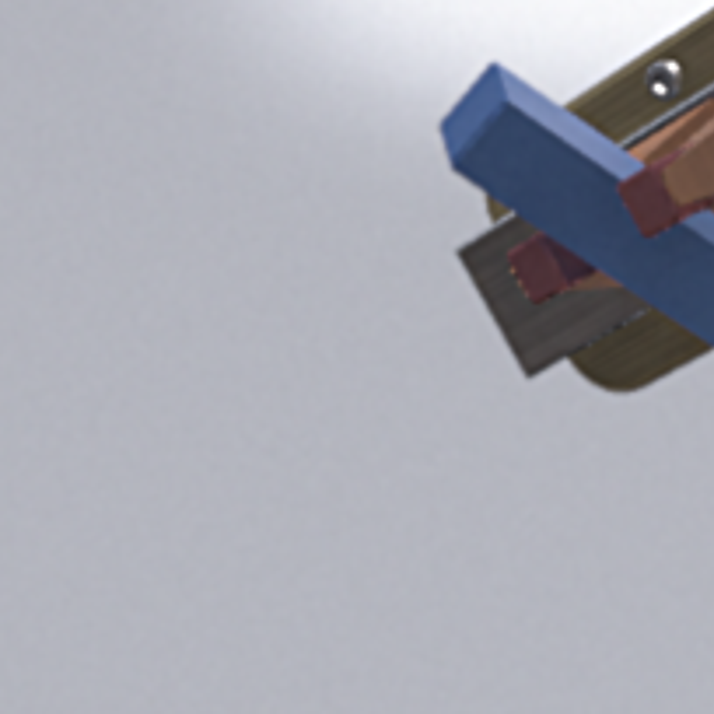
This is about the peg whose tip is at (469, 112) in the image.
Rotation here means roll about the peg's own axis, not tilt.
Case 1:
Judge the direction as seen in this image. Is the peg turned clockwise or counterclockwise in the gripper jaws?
Counterclockwise
